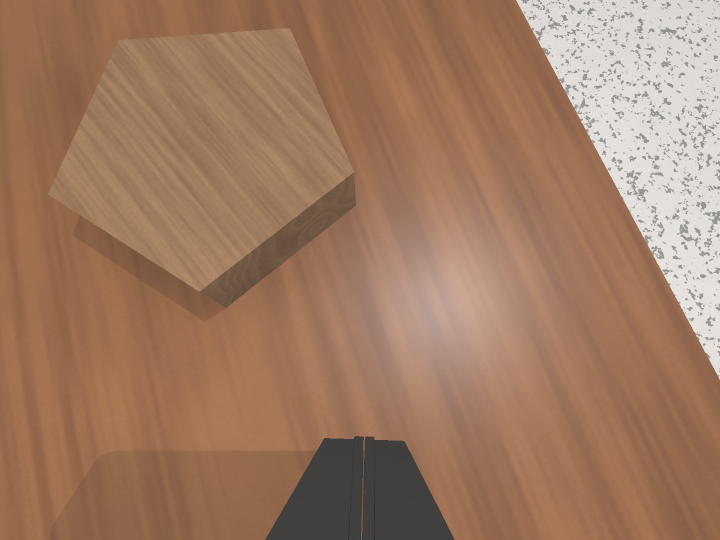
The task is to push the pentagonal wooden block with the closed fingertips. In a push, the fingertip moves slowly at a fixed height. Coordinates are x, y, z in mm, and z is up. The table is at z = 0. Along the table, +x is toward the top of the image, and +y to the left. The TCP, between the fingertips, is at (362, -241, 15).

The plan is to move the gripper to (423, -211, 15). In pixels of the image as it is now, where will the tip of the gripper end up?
(237, 198)

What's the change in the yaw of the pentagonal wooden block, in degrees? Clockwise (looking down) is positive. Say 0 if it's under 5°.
0

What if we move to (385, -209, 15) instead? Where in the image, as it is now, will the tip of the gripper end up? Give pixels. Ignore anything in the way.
(215, 355)
